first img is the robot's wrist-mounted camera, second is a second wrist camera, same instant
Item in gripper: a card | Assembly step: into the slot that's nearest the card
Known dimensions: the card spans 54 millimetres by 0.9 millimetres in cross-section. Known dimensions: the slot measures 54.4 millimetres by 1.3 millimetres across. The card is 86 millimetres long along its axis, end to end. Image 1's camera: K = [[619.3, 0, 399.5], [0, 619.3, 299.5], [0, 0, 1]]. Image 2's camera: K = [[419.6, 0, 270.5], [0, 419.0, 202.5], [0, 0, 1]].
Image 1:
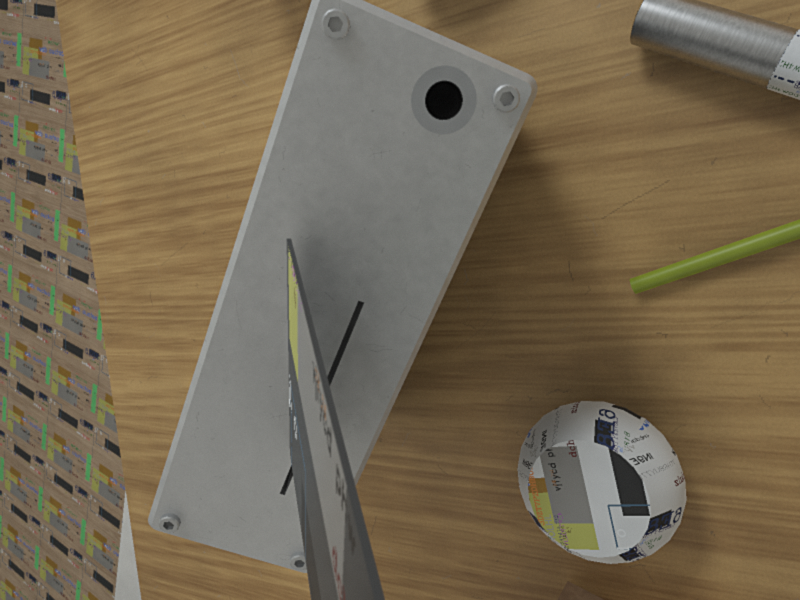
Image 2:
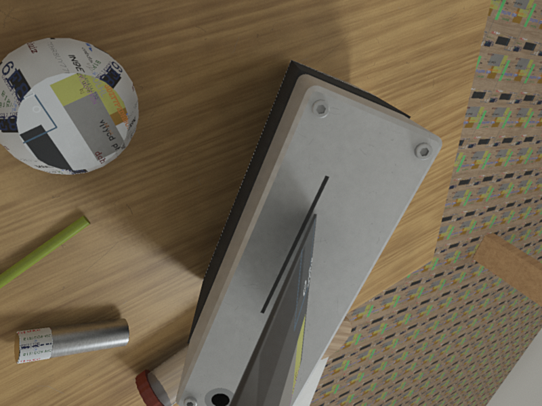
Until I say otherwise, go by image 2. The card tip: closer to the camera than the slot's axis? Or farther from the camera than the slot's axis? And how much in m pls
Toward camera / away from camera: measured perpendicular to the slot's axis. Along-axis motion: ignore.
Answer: 0.0147 m farther

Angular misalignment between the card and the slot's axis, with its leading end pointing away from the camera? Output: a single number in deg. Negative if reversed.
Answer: +9

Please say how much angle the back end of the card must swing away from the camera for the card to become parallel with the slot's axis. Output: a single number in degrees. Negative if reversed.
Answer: +9

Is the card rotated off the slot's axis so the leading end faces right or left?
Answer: Right

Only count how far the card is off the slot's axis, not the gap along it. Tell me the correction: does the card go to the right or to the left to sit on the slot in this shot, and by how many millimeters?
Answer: To the left, 3.0 millimeters

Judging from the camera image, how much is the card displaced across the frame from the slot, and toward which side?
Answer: 3.0 mm toward the right

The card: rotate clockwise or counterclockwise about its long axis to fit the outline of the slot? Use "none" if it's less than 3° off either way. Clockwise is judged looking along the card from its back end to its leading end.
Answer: Clockwise

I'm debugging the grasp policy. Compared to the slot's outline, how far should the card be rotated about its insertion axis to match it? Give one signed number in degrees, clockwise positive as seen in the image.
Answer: 19°
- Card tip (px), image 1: (290, 355)
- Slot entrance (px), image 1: (319, 404)
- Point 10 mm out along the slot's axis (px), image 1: (314, 429)
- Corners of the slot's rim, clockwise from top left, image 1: (356, 304), (362, 306), (286, 492), (280, 490)
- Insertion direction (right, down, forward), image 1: [-0.01, -0.38, 0.93]
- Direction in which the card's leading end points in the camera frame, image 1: [-0.25, -0.47, 0.85]
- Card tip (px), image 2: (307, 290)
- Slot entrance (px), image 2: (292, 249)
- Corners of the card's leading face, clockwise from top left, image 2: (313, 217), (316, 218), (302, 355), (299, 355)
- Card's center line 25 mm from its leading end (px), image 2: (294, 331)
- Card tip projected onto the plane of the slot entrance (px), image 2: (306, 285)
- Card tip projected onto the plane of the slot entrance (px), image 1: (292, 349)
